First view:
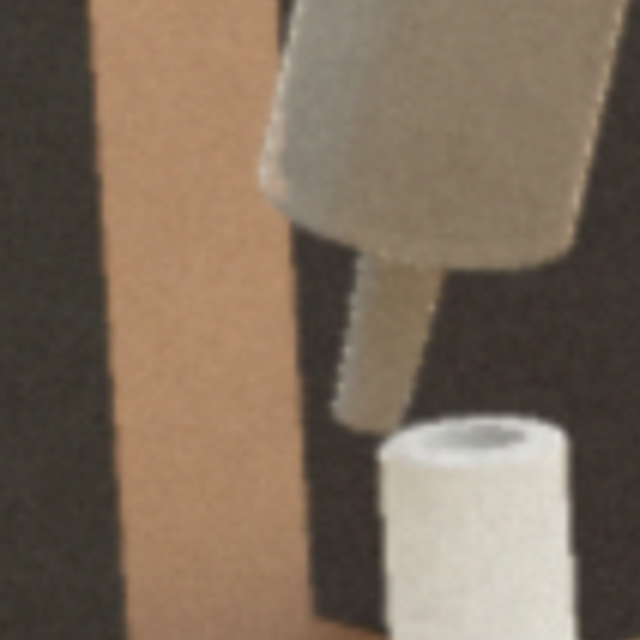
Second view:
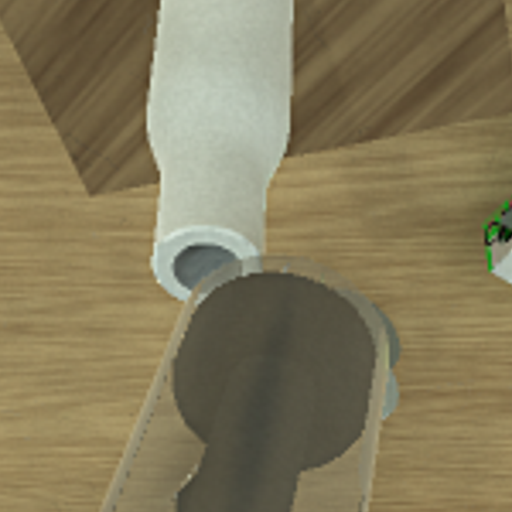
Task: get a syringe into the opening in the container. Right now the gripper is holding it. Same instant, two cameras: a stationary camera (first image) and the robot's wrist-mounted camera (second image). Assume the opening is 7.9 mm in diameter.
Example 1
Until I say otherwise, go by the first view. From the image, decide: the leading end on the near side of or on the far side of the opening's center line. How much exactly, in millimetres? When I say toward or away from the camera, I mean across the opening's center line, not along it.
near side, 9 mm

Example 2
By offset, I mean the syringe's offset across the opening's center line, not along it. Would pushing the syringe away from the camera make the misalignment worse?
No

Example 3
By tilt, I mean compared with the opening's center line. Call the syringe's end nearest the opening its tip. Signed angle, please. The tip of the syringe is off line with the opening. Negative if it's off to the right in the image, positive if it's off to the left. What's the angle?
14.6°

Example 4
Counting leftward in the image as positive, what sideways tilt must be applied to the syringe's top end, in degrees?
14.6°

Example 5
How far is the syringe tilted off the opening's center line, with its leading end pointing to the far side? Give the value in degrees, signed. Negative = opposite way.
8.5

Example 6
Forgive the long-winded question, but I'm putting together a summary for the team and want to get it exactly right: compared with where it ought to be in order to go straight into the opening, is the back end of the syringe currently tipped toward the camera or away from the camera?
Toward
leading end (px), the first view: [367, 418]
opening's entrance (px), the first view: [471, 439]
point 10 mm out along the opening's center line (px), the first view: [464, 301]
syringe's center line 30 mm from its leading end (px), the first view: [457, 20]
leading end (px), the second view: [302, 275]
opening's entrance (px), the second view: [207, 269]
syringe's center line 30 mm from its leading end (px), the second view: [260, 431]
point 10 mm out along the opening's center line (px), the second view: [202, 333]
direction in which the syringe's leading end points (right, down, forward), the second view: [0.11, -0.63, 0.77]
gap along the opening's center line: 4 mm
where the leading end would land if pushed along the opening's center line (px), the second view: [303, 250]
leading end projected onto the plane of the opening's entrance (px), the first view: [370, 475]

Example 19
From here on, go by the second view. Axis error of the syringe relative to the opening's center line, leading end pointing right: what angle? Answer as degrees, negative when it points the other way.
7.9

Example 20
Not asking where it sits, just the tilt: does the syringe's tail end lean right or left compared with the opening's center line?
left

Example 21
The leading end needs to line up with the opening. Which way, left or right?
left

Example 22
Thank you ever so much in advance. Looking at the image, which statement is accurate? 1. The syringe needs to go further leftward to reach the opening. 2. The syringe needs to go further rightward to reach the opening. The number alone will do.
1

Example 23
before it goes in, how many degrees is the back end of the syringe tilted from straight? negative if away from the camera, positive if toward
+14.9°
